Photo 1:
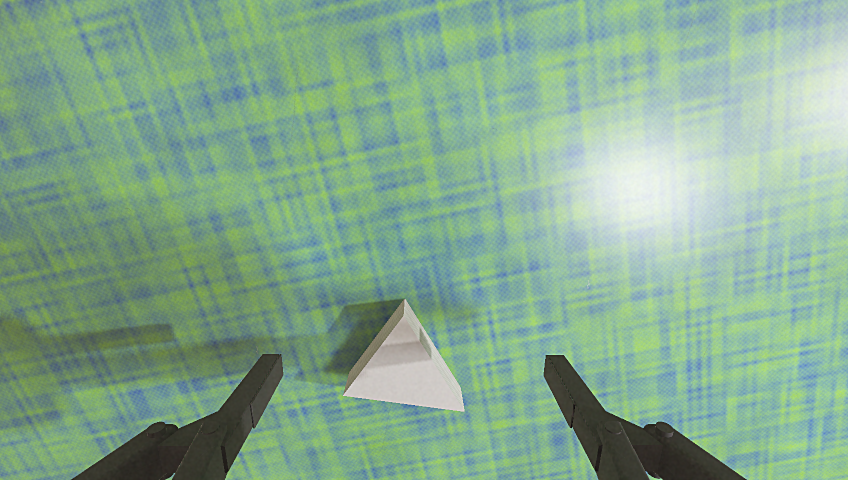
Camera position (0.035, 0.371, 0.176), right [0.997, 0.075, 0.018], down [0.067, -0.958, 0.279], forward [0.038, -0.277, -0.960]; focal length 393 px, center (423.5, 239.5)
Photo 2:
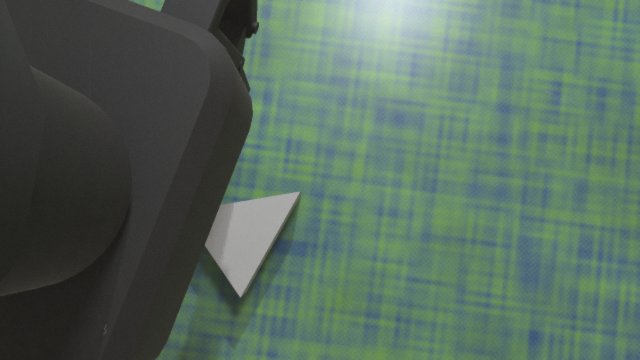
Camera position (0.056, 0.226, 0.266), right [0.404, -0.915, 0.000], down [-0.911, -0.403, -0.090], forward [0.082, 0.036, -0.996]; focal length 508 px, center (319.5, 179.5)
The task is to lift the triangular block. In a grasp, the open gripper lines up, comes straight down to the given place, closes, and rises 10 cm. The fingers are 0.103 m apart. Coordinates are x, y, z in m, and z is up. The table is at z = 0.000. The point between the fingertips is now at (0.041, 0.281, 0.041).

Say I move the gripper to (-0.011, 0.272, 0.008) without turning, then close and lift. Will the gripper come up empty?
Yes

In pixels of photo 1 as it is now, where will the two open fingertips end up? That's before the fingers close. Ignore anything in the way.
(195, 334) and (413, 335)

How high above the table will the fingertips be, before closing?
0.008 m
